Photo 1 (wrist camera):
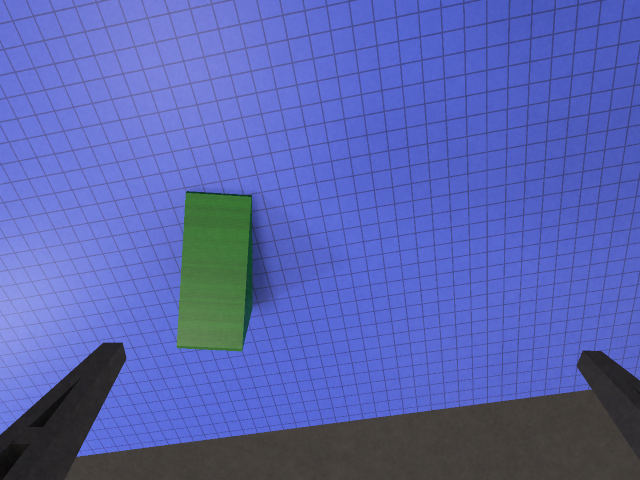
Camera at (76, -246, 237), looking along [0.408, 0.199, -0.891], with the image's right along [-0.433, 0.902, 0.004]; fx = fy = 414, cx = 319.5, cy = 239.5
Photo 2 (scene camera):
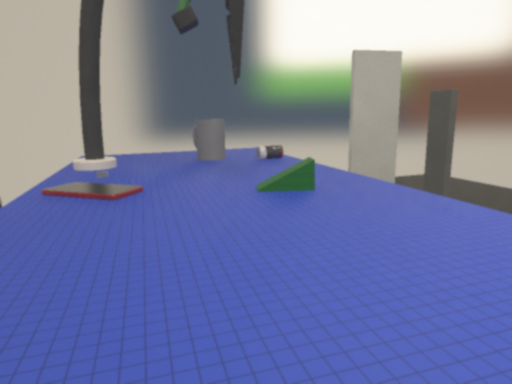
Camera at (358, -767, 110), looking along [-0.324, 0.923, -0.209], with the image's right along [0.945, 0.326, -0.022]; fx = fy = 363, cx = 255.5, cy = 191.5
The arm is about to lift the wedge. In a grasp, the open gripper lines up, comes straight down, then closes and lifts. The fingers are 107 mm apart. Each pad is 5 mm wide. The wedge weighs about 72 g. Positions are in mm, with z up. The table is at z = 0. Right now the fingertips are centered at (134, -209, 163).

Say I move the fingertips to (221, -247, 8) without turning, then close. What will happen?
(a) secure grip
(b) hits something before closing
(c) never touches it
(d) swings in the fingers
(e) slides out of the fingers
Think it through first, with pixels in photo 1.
Open fingertips: (133, 257) and (302, 261)
Their height above the table: 8 mm
Way in: clear.
The fingers overlap it by 18 mm from their tips.
Width at the pads: 38 mm
Once gripped, the pads press on it head-on.
Weight: about 72 g
Center of mass: (218, 281), 12 mm horizontally from the middle of where it's gripped
The pads can hold that.
Answer: a
